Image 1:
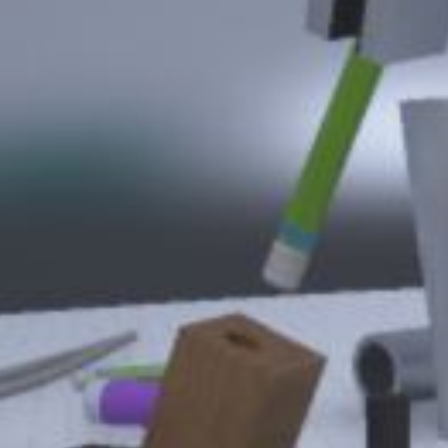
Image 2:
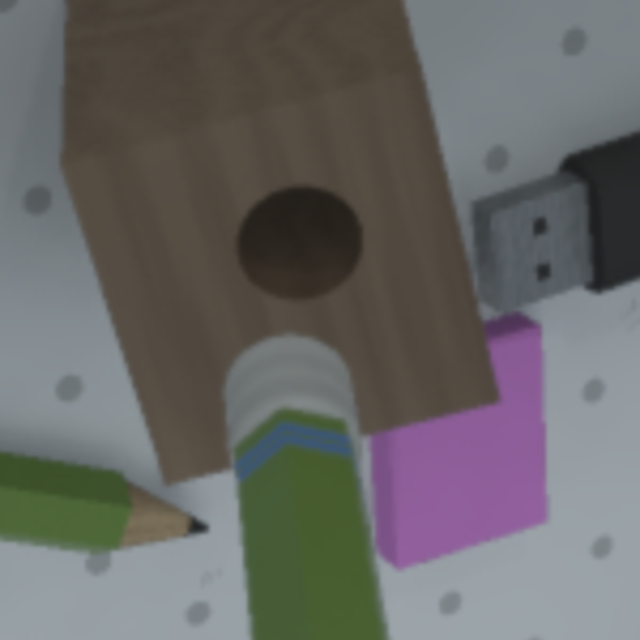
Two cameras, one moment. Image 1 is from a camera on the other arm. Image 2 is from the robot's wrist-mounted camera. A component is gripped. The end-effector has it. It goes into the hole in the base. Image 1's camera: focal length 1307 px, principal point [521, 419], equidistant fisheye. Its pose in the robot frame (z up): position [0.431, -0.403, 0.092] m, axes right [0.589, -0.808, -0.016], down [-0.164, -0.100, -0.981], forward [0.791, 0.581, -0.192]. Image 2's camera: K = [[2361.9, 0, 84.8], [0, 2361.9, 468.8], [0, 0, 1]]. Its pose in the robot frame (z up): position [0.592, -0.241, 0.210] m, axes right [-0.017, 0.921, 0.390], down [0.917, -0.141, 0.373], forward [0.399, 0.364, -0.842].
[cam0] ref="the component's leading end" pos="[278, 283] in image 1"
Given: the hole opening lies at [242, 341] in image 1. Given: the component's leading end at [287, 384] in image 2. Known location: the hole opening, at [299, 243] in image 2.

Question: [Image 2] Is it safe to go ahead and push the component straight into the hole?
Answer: Not yet. Move the component 3 mm right and 3 mm towards the camera. Then push it straight in.
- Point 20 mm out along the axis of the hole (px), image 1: [268, 269]
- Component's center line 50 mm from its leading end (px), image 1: [351, 99]
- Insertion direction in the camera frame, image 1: [-0.38, 0.88, 0.29]
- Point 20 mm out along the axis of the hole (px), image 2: [320, 363]
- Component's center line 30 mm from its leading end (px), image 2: [318, 622]
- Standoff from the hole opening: 17 mm
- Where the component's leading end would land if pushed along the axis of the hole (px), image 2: [272, 281]
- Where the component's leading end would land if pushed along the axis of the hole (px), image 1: [257, 344]
